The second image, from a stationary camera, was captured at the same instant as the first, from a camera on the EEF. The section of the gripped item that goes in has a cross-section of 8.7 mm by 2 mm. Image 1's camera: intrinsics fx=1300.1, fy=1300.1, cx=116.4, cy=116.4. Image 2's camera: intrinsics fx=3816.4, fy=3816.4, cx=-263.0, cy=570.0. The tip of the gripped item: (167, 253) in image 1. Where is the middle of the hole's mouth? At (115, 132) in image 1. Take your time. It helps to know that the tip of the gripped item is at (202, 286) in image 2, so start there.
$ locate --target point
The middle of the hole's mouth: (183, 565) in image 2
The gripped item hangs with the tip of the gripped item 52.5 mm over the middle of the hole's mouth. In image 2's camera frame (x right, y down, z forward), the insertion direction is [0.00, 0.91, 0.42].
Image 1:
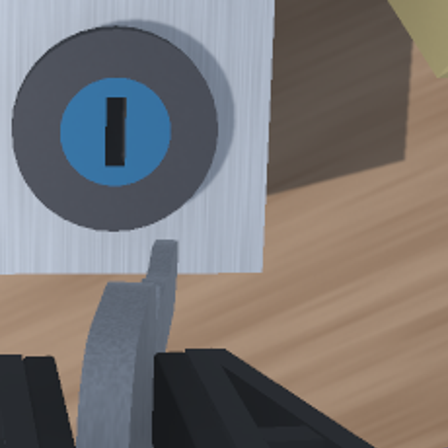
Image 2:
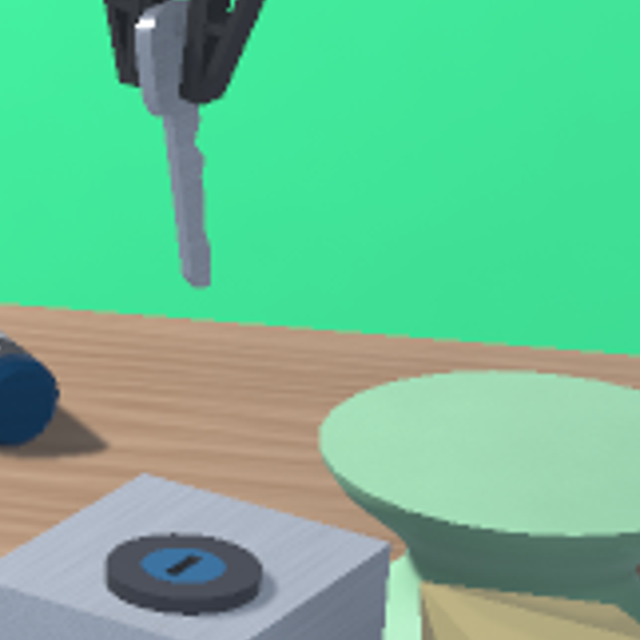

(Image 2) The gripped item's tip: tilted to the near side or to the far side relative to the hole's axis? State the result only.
near side

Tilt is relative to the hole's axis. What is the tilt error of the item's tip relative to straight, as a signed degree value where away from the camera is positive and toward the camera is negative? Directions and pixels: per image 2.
-6°

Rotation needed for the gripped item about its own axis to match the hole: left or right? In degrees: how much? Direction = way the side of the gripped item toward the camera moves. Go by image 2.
0 degrees

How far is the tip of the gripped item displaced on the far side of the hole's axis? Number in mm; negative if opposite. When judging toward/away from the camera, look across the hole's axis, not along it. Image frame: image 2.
-0.3

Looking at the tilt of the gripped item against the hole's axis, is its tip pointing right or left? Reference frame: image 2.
right

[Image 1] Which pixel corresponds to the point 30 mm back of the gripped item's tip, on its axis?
(134, 381)

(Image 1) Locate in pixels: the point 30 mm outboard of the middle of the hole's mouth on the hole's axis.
(137, 190)

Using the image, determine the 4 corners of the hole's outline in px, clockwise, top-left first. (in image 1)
(106, 97), (126, 97), (124, 166), (104, 166)

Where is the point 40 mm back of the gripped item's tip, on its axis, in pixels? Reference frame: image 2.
(174, 55)

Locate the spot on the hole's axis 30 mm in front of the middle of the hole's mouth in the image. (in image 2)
(192, 407)

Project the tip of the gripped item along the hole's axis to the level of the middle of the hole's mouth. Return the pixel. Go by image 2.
(187, 566)

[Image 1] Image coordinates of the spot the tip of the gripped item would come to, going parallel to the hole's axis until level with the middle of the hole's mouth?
(120, 132)

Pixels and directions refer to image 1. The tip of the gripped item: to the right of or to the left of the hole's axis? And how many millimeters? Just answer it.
right, 0.7 mm

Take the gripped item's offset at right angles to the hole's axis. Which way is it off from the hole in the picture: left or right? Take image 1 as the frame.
Right
